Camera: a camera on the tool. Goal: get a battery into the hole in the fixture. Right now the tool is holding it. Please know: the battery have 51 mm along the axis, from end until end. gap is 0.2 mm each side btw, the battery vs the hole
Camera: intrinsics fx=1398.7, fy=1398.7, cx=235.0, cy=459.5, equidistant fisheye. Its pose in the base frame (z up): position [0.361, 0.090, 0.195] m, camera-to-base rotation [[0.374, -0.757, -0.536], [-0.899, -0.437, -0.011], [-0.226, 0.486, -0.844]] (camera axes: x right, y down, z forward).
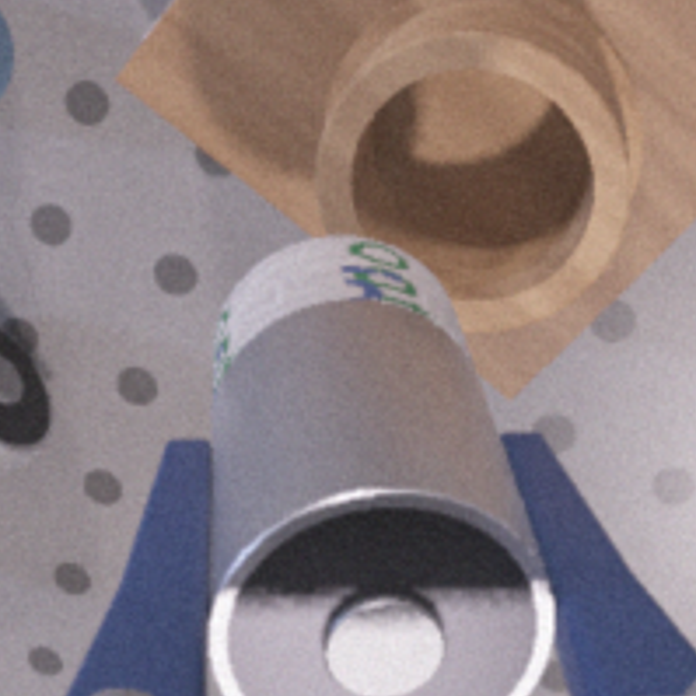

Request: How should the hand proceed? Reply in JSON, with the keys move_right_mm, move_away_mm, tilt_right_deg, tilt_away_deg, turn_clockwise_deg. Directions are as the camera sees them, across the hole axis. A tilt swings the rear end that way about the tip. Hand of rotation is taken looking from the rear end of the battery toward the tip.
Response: {"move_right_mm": 8.3, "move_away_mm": -17.4, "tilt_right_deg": -13, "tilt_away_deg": 3, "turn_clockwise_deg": 0}
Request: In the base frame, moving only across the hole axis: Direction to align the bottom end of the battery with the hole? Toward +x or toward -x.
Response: +x
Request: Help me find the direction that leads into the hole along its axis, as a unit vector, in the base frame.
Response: [0.00, 0.00, -1.00]
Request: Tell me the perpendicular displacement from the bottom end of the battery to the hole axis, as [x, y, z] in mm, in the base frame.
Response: [18.5, -5.5, 0.0]
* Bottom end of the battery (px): (337, 350)
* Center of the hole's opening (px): (472, 188)
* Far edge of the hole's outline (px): (436, 294)
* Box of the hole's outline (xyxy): [350, 69, 594, 300]
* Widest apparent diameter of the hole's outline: 245 px
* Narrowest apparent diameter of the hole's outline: 230 px
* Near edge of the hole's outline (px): (508, 75)
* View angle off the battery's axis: 26 degrees
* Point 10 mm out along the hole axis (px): (465, 218)
